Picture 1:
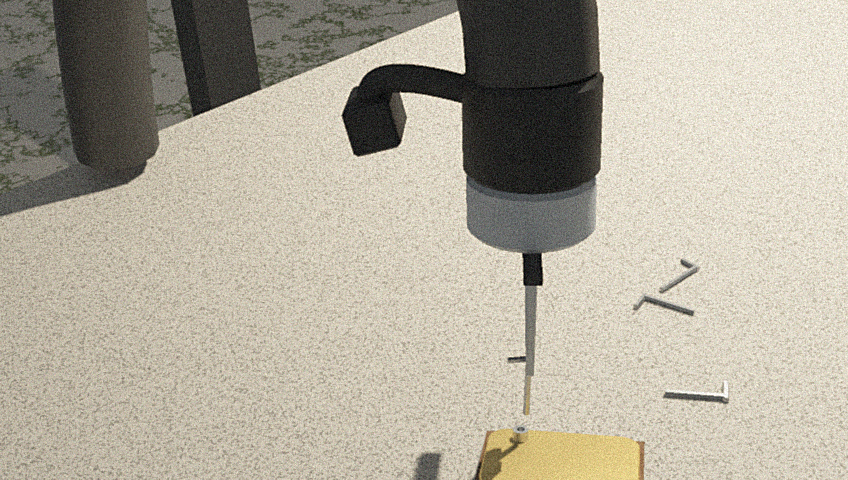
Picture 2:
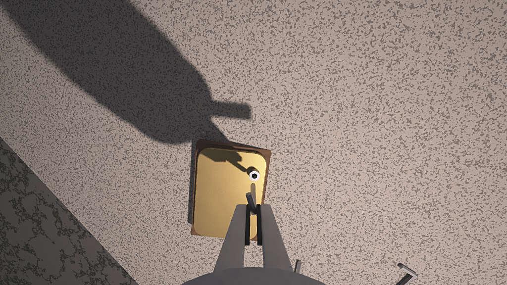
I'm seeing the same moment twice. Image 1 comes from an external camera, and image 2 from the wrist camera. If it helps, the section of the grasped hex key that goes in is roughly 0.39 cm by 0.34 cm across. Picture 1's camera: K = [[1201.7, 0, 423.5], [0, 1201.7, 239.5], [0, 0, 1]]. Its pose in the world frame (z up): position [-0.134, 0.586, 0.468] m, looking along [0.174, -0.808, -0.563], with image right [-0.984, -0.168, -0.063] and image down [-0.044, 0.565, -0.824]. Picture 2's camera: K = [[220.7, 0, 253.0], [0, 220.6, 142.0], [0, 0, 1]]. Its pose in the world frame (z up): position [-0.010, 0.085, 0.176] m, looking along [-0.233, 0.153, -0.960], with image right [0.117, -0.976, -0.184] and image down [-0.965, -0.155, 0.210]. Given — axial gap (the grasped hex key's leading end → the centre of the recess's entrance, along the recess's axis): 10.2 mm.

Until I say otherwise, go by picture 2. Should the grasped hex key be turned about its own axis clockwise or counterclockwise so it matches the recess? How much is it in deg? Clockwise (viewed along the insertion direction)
Can't tell exactly from this view: somewhere between 35 deg clockwise and 13 deg counterclockwise. I'd look again from closer, or from another side.
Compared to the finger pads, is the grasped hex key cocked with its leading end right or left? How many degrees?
Left, 1 deg
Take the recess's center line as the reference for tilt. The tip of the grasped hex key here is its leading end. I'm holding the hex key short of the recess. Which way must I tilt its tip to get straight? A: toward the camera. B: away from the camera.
B
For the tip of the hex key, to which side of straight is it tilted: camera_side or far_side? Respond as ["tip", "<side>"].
["tip", "camera_side"]
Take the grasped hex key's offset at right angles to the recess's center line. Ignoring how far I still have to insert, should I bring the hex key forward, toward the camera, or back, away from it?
I should bring it forward.
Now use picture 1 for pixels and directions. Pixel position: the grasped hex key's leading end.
(526, 414)
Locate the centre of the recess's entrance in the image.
(520, 429)
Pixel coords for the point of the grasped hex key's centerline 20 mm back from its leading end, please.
(527, 381)
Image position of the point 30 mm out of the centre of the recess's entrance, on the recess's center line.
(520, 380)
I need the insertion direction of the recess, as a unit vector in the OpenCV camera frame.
[0.03, 0.92, 0.39]
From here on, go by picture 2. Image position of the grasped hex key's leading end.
(253, 185)
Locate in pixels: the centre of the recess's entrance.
(254, 176)
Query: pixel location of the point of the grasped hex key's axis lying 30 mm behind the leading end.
(253, 207)
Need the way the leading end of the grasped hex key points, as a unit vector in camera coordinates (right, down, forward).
[-0.01, -0.28, 0.96]
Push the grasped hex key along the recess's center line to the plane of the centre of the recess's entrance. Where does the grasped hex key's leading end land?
(252, 179)
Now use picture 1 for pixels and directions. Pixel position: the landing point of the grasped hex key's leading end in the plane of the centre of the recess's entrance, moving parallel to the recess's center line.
(526, 430)
